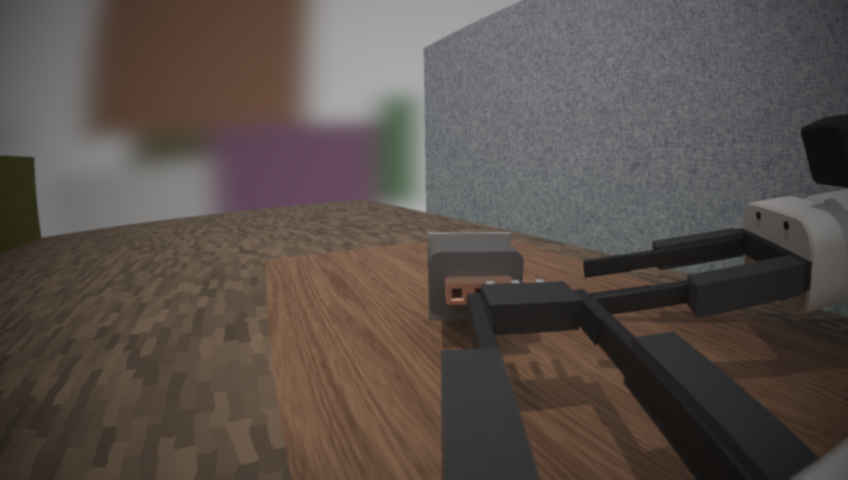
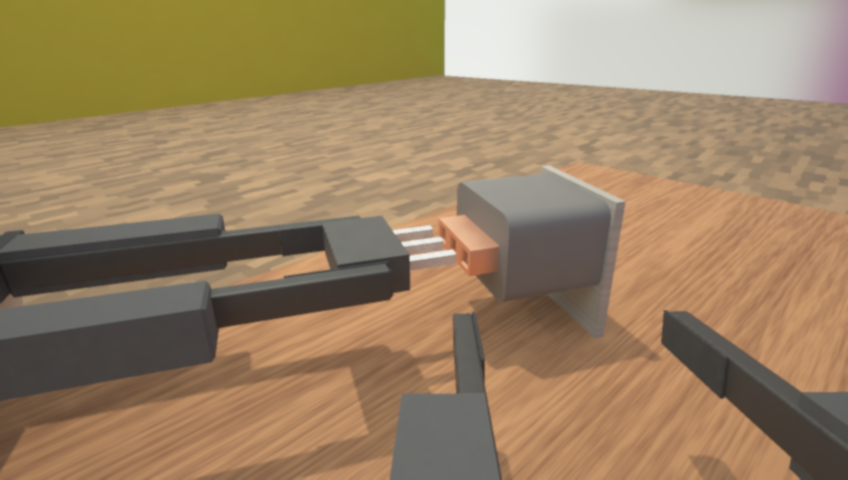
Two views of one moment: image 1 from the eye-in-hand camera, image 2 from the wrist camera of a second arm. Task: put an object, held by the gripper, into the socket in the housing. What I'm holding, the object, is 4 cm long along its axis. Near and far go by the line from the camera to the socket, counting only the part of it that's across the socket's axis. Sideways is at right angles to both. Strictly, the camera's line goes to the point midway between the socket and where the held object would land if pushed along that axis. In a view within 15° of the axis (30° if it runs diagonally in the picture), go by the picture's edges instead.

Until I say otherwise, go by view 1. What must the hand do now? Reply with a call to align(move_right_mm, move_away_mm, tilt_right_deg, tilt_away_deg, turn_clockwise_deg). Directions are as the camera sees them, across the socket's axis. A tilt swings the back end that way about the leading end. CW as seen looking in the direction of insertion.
align(-16.9, 0.9, 0, 0, 0)
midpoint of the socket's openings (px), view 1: (480, 293)
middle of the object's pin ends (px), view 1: (514, 283)
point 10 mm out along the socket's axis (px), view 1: (483, 301)
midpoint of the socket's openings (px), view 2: (452, 245)
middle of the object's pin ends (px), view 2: (441, 243)
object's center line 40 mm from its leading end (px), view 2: (331, 259)
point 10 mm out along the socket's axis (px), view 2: (429, 248)
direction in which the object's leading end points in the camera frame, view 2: [0.95, -0.13, 0.28]
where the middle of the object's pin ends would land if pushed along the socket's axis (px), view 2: (467, 239)
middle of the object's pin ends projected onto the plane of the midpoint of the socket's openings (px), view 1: (510, 277)
